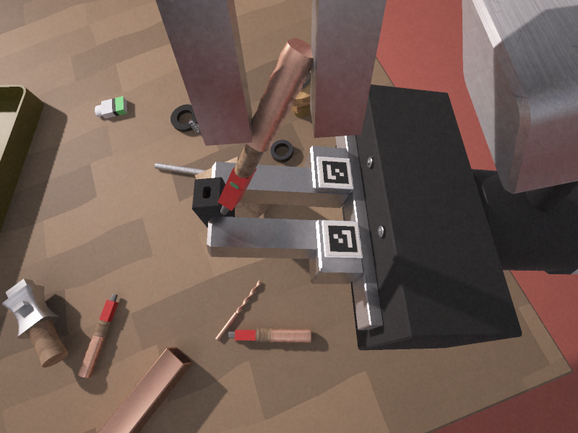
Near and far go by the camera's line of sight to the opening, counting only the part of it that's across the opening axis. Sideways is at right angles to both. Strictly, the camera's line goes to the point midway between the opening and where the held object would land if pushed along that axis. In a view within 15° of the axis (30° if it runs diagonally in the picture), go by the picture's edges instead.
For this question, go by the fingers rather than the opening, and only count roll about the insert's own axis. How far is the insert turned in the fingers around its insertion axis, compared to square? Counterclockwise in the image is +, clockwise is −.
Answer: -24.8°

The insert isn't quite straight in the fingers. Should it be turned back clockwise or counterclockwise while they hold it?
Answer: It should be turned back counterclockwise, 24.8 degrees.

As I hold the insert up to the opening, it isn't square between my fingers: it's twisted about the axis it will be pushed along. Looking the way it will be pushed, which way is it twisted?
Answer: Clockwise

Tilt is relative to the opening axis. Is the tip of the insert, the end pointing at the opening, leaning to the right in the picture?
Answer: No

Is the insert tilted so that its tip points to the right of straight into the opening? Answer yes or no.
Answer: no

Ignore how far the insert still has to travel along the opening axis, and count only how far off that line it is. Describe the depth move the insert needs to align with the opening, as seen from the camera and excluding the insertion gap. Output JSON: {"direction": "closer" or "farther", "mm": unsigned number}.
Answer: {"direction": "farther", "mm": 14}

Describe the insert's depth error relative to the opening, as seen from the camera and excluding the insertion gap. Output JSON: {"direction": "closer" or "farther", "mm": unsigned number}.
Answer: {"direction": "closer", "mm": 14}

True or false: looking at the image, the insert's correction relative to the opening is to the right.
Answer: False

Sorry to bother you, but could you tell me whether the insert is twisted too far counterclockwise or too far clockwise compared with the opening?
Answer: Clockwise
